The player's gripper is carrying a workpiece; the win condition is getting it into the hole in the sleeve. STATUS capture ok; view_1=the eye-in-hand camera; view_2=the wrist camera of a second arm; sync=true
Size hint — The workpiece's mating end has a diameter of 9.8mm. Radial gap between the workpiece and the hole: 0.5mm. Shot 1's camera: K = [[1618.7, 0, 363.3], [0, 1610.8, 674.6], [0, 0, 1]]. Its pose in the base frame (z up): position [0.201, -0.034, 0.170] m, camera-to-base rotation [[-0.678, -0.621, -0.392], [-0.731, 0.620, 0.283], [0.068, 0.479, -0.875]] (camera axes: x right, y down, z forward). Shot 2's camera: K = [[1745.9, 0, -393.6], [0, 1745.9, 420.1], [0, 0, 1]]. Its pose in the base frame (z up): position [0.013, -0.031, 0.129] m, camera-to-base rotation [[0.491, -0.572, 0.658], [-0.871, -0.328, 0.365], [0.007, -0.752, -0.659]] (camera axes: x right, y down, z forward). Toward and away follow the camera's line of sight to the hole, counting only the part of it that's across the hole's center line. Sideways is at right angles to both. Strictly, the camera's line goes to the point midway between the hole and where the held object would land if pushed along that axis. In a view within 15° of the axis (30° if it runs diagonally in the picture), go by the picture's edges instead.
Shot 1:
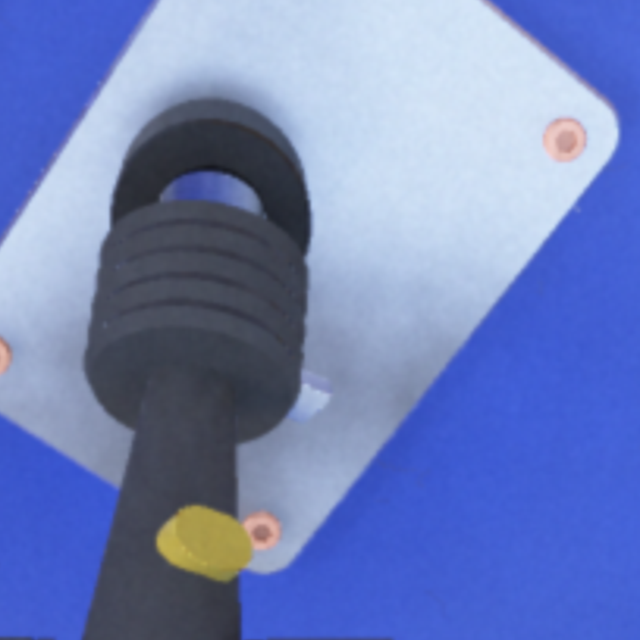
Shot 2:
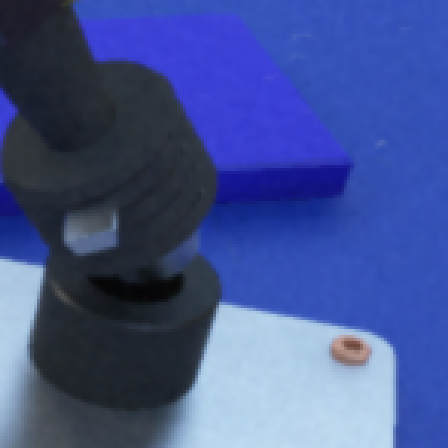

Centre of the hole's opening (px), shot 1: [211, 224]
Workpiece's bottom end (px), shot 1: [212, 208]
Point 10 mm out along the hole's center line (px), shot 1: [209, 250]
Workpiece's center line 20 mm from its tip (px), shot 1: [192, 383]
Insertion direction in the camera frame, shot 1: [-0.07, -0.48, 0.88]
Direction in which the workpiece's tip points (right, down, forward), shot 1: [0.04, -0.89, 0.45]
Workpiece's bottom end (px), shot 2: [157, 250]
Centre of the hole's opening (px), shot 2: [133, 273]
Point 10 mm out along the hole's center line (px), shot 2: [153, 197]
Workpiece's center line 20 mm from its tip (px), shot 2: [83, 129]
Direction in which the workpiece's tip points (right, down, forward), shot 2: [0.57, 0.56, 0.60]
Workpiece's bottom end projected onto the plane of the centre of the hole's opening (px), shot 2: [151, 271]
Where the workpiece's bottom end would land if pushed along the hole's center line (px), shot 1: [212, 201]
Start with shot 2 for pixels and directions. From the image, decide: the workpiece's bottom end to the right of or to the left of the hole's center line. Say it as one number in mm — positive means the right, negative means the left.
1.8
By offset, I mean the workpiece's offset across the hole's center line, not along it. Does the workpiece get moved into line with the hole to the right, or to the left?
left
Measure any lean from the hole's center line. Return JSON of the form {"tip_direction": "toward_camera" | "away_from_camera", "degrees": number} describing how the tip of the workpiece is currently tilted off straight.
{"tip_direction": "away_from_camera", "degrees": 19}
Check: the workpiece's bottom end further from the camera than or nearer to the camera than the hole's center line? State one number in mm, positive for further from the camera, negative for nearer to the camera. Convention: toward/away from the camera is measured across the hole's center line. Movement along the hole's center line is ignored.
1.2
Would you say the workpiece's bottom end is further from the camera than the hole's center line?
Yes
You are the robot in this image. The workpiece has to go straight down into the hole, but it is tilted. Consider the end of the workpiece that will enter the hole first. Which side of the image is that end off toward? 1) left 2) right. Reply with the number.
2
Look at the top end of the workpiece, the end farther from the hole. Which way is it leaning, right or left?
Left
